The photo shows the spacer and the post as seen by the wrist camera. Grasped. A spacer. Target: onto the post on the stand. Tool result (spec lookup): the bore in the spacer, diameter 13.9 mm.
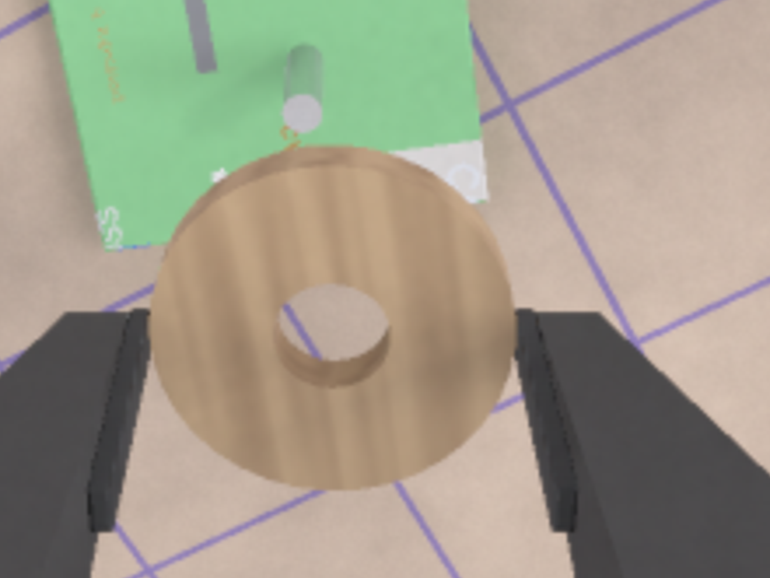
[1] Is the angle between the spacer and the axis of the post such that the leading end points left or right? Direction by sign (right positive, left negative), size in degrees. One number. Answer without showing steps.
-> 1.9
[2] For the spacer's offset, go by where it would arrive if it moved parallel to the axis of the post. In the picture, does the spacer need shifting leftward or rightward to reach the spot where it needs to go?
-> It needs shifting leftward.
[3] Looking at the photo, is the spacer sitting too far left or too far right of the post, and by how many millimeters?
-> Too far right, 4.9 mm
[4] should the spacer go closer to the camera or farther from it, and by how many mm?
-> closer to the camera, 1.1 mm
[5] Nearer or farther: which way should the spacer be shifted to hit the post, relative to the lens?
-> Nearer
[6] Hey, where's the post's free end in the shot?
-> (302,113)
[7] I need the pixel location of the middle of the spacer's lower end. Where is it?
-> (333,310)
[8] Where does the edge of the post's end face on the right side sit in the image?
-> (322,113)
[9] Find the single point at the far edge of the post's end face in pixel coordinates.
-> (302,132)
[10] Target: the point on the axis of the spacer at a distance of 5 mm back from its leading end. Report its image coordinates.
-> (332,329)
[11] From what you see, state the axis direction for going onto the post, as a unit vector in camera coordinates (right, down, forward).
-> [0.00, -0.45, 0.89]
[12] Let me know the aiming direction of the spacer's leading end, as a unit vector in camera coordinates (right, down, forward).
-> [0.03, -0.46, 0.89]
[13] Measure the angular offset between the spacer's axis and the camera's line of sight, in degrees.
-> 27.4
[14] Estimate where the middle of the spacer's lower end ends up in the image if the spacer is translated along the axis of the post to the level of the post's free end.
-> (333,120)
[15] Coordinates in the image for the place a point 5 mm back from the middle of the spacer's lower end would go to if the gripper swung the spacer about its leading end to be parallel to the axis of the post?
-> (333,328)
